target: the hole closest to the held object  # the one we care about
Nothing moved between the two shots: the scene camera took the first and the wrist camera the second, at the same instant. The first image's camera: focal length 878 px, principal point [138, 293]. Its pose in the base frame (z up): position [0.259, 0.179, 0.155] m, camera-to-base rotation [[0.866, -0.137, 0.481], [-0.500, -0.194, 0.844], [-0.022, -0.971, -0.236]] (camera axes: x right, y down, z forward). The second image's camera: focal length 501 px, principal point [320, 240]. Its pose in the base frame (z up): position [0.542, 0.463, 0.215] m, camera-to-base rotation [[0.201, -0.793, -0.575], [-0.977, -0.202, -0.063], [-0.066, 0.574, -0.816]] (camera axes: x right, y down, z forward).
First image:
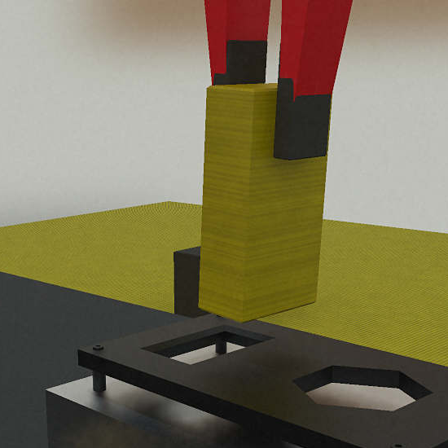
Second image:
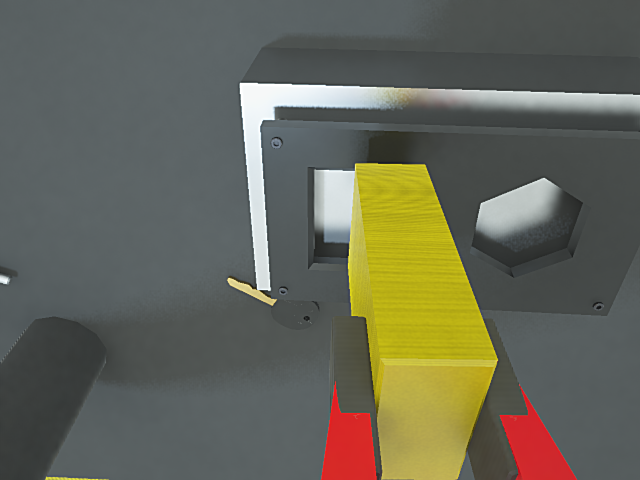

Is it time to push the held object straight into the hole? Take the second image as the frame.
No. Tilt the held object's back end 3.8 degrees left, pivoting on its tip. Shift the held object 14 mm left and 12 mm to the far side. Then push it straight in.

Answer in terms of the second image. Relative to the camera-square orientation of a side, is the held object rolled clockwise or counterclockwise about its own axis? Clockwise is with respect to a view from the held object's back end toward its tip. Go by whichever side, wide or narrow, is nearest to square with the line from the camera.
clockwise
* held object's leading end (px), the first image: [258, 306]
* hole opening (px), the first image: [208, 343]
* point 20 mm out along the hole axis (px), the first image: [208, 291]
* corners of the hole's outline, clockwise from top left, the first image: [147, 348], [224, 326], [268, 337], [190, 362]
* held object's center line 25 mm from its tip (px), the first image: [261, 241]
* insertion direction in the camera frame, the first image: [0.02, 0.97, 0.24]
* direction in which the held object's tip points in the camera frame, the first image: [-0.02, 0.96, 0.29]
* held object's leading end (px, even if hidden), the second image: [383, 217]
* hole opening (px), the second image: [343, 223]
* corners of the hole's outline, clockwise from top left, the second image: [313, 172], [378, 174], [370, 268], [313, 266]
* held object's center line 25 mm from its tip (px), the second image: [392, 263]
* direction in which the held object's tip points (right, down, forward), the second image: [0.00, -0.58, 0.81]
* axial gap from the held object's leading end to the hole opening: 14 mm
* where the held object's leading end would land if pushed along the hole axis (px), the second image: [382, 195]
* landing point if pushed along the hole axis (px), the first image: [257, 343]
